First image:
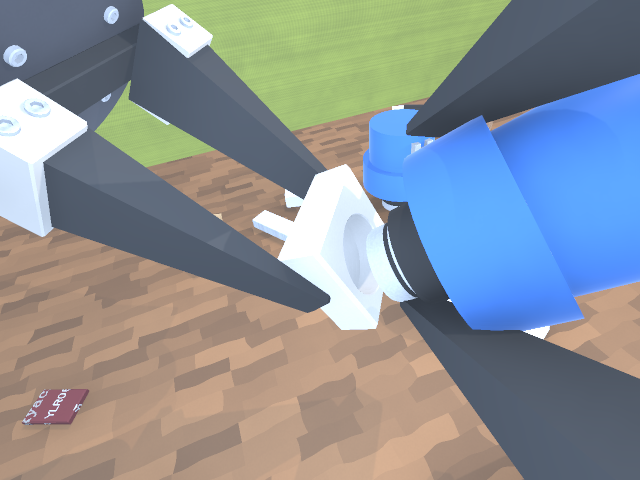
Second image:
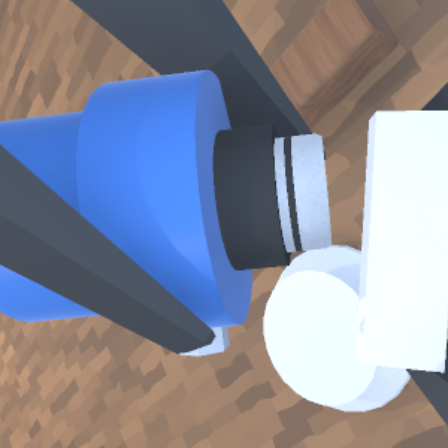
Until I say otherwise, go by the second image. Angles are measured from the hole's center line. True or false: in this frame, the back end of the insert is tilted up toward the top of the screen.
False
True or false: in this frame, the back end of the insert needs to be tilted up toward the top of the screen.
True
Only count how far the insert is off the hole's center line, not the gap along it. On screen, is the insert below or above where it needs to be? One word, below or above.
above
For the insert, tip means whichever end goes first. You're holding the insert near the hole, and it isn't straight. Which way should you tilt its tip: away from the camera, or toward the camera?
toward
